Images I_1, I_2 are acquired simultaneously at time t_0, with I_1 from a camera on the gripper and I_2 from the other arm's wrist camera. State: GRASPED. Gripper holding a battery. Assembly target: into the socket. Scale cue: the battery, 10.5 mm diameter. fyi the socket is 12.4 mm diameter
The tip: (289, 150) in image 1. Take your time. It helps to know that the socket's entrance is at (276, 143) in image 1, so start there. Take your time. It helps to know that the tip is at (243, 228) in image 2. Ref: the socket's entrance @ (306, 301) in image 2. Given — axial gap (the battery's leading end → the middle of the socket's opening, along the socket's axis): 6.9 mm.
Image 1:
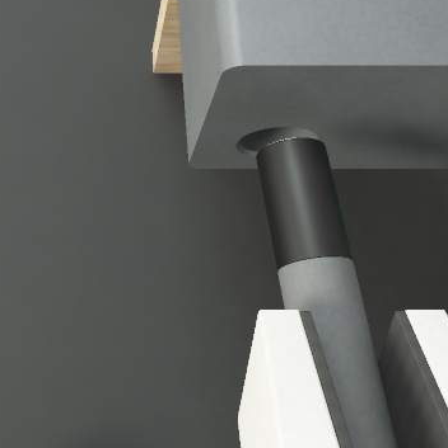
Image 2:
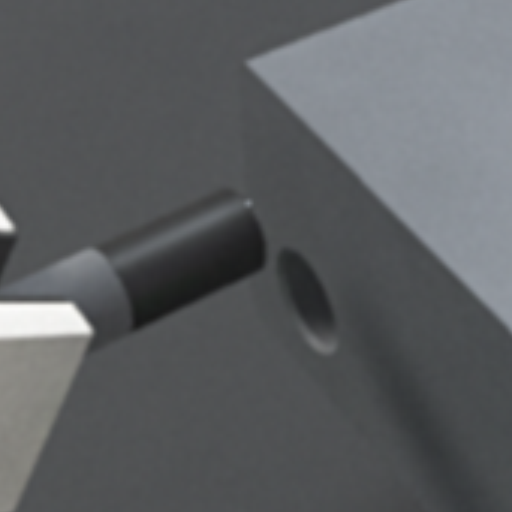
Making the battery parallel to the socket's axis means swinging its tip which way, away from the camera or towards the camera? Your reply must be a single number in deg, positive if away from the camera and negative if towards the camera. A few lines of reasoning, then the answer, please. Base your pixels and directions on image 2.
Tip at (243, 228)
20 mm back along its center line: (93, 299)
If it were straight, that would be at (88, 296)
The difference has a component of 3.2 px towards the camera
At about 2.51 px/mm, that's 3.2 / 2.51 = 1.3 mm
Its rear end leans asin(1.3 / 20) = 4° that way, so its tip points away from the camera
Answer: -4
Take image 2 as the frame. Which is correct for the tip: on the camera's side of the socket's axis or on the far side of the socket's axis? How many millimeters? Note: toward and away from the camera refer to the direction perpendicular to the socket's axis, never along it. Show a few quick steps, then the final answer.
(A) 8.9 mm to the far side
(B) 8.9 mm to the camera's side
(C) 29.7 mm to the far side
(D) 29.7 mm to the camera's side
Image 2: tip at (243, 228), socket at (306, 301)
Image 1: tip at (289, 150), socket at (276, 143)
Let g be the gap along the axis, d the offset away from image 2's camera, and s the offset downward in image 2
s ≈ -10.8 mm
In image 2 it looks 3.2 mm out along the axis: 0.93 g + 0.36 d + 0.01 s = 3.2
In image 1 it looks 1.8 mm across the axis (right is positive): -0.85 d + 0.53 s = 1.8
Solving: g = 7.0 mm, d = -8.9 mm
Answer: B
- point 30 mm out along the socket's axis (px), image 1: (299, 321)
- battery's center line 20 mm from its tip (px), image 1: (317, 280)
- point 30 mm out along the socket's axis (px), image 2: (82, 403)
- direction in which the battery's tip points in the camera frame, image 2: [0.79, -0.34, 0.50]
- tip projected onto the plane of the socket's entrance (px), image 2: (294, 206)
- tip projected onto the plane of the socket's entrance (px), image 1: (284, 109)
